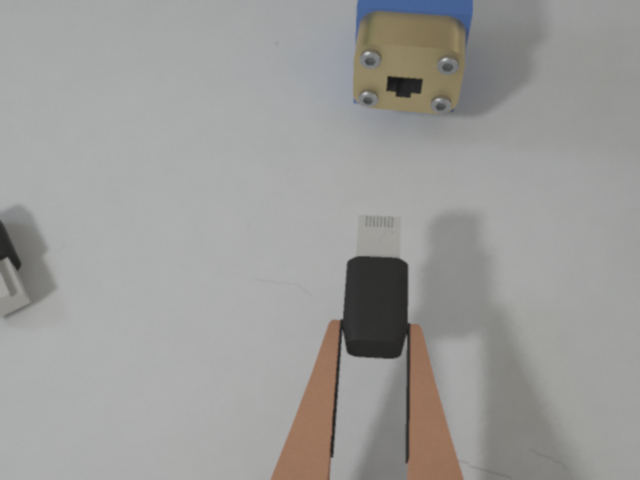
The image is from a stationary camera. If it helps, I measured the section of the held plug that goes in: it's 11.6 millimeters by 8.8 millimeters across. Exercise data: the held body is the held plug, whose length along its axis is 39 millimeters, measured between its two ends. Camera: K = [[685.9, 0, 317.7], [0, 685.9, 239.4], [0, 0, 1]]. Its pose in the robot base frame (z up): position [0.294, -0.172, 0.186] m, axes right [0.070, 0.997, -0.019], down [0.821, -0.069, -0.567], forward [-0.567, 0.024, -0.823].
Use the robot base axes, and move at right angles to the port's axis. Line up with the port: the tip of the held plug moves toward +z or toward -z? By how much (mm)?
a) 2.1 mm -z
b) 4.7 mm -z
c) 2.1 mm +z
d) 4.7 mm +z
b
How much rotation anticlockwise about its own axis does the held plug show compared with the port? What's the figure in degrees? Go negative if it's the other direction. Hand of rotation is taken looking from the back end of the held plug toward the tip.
2
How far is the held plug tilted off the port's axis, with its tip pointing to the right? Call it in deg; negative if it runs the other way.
-3
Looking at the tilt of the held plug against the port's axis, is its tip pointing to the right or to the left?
Left
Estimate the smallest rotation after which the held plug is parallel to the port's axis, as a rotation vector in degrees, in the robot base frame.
[0, 0, -3]
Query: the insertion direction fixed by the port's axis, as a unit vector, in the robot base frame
[-0.98, 0.21, 0.00]
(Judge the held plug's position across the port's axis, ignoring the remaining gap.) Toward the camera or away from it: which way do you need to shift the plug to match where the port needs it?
Away
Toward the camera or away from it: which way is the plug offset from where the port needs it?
Toward
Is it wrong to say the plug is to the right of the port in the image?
Yes
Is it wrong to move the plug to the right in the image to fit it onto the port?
No
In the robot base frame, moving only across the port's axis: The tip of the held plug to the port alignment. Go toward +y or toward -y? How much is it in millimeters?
+y, 3.2 mm
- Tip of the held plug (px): (379, 222)
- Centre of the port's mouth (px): (404, 85)
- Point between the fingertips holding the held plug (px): (374, 325)
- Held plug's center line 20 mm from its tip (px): (376, 283)
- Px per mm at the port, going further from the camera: 2.3
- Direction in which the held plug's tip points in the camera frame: [0.08, -0.82, 0.56]
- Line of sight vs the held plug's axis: 54°
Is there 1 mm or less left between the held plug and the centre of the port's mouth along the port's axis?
No
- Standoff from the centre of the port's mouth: 60.8 mm
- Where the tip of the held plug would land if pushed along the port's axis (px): (395, 73)
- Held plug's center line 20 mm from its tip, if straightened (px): (372, 283)
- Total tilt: 3°
